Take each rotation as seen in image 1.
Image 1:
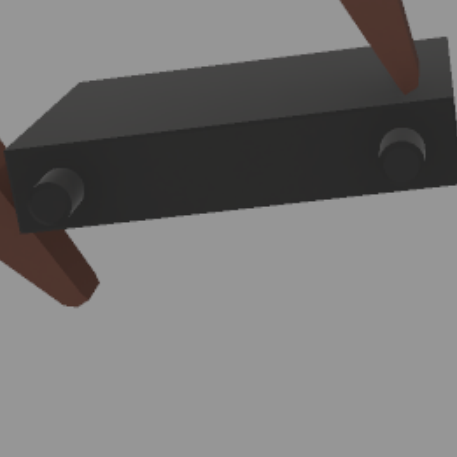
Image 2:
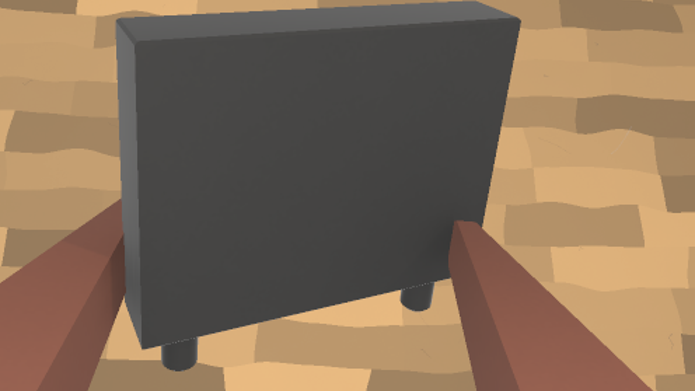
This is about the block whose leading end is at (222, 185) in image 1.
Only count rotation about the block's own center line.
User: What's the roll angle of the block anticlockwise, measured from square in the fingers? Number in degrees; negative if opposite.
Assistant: -27
